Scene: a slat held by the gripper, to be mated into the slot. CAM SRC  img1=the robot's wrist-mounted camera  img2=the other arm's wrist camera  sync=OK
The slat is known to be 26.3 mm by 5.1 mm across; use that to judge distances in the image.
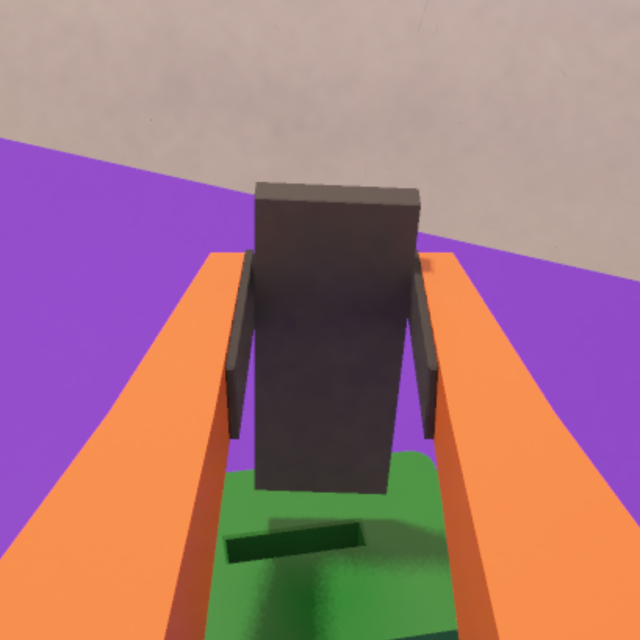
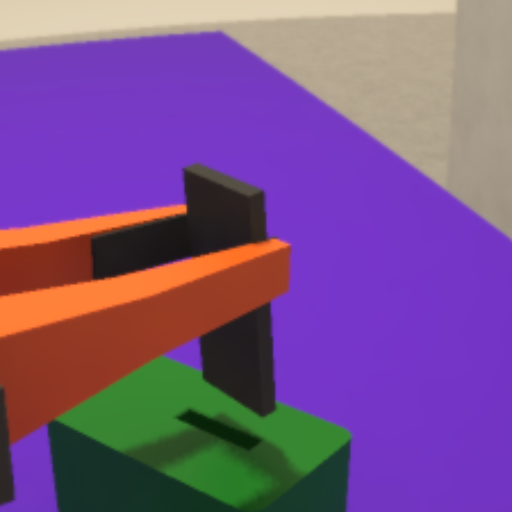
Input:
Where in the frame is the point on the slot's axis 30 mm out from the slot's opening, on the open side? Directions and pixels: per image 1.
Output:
(295, 424)
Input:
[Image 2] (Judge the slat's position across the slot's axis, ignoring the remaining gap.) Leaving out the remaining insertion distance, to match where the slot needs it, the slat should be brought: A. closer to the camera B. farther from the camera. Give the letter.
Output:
B
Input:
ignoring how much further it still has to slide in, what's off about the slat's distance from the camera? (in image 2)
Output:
it's too close
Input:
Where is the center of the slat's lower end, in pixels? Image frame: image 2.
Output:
(238, 395)
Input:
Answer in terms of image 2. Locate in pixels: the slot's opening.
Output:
(218, 427)
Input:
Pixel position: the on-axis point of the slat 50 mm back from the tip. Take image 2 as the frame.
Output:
(227, 241)
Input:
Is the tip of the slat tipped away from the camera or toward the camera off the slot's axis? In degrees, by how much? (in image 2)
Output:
away, 5 deg
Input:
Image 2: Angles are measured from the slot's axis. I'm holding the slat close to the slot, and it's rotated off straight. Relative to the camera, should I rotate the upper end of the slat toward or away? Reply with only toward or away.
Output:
away
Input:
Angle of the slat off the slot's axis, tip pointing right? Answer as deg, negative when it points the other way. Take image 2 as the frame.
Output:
3
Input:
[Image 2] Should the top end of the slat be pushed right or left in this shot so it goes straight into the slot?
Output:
Right.
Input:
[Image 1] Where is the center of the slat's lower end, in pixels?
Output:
(320, 483)
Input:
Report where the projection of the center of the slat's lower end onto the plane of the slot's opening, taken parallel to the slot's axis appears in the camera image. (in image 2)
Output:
(239, 430)
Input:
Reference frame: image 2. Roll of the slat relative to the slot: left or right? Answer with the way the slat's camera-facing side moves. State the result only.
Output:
left
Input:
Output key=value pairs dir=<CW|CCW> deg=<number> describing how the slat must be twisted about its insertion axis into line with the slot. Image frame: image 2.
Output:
dir=CCW deg=11
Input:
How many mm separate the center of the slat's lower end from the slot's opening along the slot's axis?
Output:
12.0 mm
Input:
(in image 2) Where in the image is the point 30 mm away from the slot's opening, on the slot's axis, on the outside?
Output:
(216, 338)
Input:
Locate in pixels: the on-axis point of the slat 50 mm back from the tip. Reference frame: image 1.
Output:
(332, 283)
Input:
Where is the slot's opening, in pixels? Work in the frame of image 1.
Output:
(295, 540)
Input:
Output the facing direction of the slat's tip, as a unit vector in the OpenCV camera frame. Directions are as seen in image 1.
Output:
[-0.05, 0.80, 0.60]
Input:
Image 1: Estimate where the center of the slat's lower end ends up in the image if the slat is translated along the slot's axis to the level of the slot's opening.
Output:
(319, 527)
